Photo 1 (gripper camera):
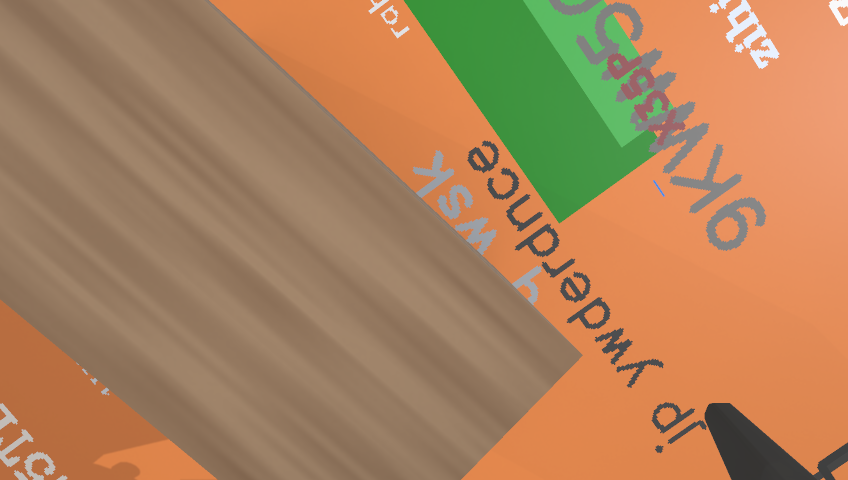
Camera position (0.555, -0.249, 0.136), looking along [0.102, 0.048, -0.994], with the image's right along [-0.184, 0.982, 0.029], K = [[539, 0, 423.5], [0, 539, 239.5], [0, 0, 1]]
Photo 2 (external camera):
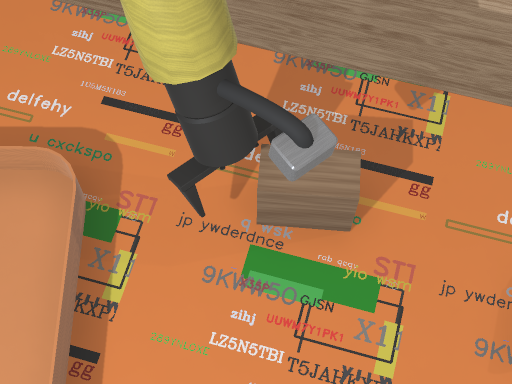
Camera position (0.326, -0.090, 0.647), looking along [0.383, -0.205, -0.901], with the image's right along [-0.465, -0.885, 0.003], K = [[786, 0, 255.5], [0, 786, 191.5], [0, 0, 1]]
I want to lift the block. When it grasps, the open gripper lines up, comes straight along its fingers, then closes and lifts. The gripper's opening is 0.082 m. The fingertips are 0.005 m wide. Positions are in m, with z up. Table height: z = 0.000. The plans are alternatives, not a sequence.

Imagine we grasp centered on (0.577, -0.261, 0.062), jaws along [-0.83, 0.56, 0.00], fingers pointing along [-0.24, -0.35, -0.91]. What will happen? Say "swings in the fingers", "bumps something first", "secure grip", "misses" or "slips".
secure grip

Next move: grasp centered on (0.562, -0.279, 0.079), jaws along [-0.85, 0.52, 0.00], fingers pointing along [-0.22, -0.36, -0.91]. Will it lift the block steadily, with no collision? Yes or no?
No

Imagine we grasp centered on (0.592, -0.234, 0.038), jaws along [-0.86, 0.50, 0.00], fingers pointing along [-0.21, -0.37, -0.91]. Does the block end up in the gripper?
No.

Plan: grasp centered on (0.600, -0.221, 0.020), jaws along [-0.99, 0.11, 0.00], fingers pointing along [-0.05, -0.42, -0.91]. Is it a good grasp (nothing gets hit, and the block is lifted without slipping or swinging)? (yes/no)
no

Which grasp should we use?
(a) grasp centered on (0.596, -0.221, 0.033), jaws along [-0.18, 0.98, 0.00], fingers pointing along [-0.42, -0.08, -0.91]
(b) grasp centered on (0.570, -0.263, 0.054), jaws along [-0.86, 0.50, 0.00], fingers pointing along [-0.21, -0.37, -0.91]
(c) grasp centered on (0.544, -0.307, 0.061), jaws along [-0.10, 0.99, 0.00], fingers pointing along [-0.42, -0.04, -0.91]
(b)

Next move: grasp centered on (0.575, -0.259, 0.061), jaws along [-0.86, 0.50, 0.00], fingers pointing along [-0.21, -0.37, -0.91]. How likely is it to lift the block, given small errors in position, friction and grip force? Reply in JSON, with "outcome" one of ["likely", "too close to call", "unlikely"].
{"outcome": "likely"}

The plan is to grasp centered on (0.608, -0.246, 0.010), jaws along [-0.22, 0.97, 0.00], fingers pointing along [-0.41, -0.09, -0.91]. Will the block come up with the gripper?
No
